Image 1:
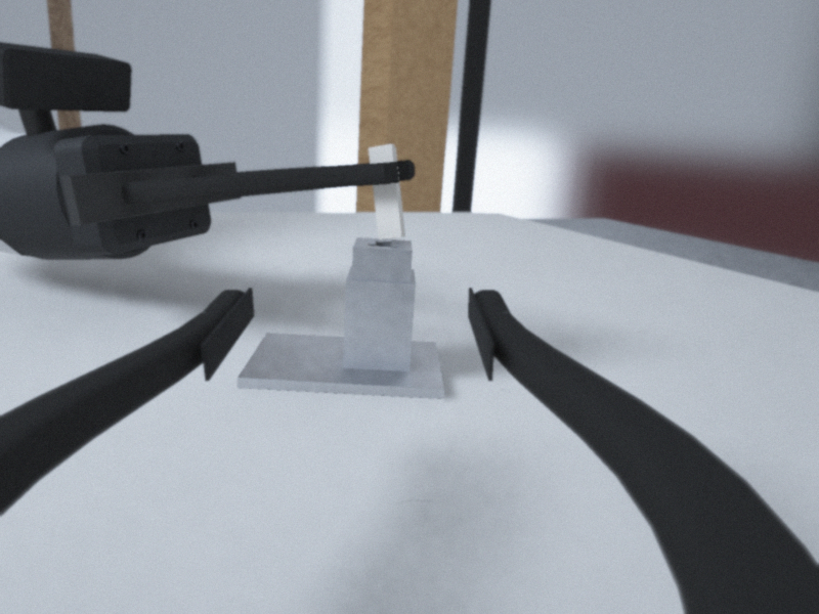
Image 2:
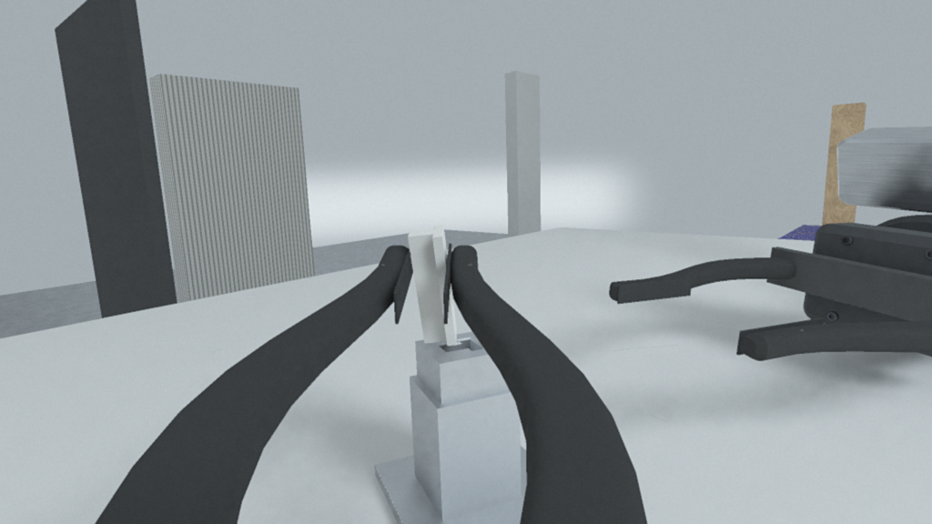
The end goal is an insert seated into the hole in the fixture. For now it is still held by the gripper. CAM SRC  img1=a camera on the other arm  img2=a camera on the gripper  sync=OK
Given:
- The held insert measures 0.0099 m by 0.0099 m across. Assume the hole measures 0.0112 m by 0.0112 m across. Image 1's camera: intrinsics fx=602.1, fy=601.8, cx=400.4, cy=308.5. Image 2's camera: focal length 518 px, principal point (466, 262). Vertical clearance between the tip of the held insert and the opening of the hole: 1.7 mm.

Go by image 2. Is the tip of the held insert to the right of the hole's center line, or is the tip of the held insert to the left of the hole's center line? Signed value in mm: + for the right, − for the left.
-6

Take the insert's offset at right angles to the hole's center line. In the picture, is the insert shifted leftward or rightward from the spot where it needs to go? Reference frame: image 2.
It's shifted leftward.

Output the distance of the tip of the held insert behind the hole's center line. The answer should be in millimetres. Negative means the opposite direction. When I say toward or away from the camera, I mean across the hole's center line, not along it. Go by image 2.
3

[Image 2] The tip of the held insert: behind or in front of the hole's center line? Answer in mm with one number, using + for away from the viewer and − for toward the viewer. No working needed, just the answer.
3

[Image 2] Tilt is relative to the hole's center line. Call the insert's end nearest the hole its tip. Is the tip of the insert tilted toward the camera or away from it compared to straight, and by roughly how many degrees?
Away from the camera, 12.2°

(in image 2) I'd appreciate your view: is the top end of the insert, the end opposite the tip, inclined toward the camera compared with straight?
Yes

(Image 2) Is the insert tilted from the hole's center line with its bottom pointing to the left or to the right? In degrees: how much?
Right, 4.6°

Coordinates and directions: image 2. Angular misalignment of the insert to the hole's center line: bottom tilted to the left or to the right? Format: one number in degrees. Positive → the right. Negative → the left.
4.6

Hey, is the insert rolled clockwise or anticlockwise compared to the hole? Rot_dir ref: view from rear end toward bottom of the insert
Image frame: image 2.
Clockwise

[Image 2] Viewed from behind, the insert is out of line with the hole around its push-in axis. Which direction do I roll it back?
Counterclockwise
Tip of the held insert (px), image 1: (395, 238)
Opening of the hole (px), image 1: (383, 243)
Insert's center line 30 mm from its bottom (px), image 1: (387, 161)
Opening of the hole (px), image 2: (460, 345)
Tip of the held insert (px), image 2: (440, 338)
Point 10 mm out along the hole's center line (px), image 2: (459, 314)
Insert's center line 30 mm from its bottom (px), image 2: (428, 249)
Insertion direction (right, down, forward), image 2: [0.03, 0.98, 0.18]
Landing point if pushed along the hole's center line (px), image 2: (441, 343)
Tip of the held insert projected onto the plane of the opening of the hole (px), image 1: (395, 242)

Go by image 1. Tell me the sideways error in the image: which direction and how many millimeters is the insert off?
Right, 5 mm

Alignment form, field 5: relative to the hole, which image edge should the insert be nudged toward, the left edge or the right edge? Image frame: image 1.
Left edge
